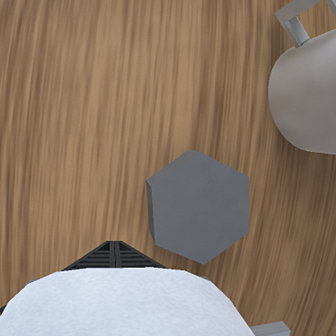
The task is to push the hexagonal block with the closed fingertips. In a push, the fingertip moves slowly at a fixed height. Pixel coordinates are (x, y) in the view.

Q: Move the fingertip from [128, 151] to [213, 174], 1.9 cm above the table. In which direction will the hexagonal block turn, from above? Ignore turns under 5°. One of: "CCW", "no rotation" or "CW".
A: CW
